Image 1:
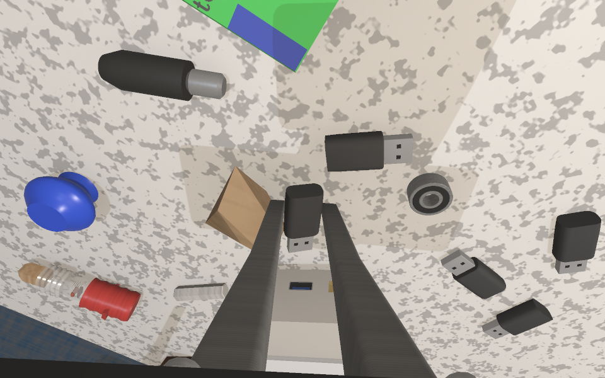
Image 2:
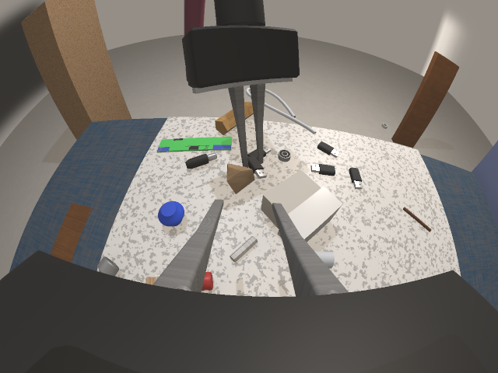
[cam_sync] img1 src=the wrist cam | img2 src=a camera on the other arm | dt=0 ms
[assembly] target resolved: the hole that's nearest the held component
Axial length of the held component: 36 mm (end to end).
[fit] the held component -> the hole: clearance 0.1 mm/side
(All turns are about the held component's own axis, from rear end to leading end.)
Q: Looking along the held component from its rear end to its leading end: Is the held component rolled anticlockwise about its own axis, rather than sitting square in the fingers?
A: Yes
